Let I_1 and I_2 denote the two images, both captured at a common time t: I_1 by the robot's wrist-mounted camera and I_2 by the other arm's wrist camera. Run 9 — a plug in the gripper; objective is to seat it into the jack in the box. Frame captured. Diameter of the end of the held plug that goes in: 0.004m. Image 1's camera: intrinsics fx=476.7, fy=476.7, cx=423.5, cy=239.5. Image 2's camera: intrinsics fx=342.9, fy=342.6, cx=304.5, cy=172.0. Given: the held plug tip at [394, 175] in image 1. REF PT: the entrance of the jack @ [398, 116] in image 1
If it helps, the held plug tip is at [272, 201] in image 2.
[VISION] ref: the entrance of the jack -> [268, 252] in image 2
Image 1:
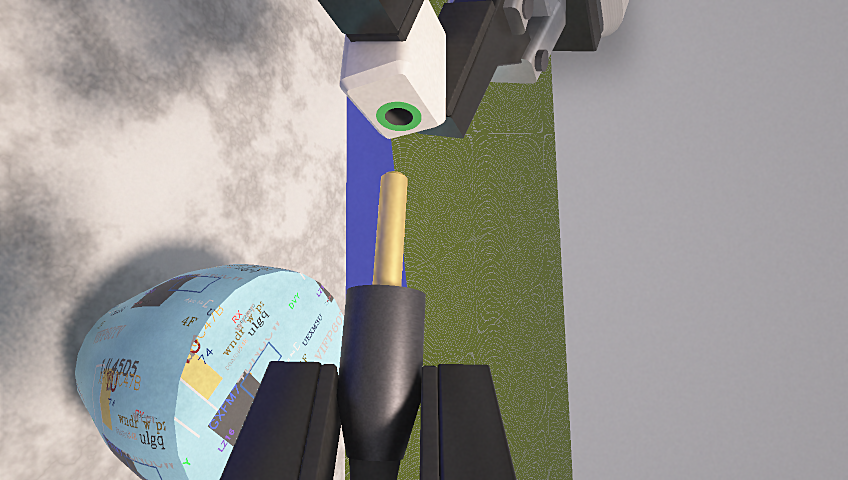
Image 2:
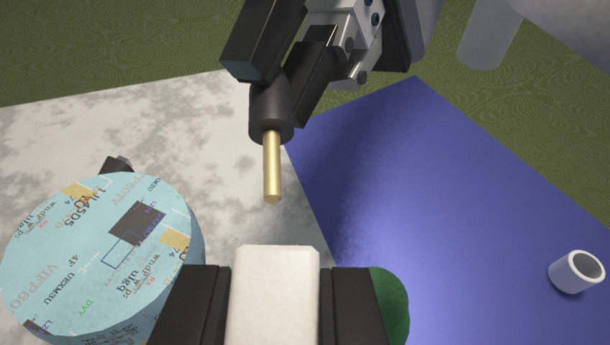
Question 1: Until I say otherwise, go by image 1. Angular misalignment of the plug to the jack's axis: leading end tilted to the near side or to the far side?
near side
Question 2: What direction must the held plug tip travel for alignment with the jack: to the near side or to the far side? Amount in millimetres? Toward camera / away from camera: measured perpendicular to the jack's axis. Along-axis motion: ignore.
0 mm
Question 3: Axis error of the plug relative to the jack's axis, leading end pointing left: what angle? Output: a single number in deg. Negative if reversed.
-1
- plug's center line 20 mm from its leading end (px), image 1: [385, 307]
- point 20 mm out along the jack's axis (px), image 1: [393, 230]
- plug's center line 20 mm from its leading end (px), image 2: [271, 126]
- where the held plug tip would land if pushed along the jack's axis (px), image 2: [269, 252]
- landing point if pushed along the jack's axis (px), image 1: [397, 116]
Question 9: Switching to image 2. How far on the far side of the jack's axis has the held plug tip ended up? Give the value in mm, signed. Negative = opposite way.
0
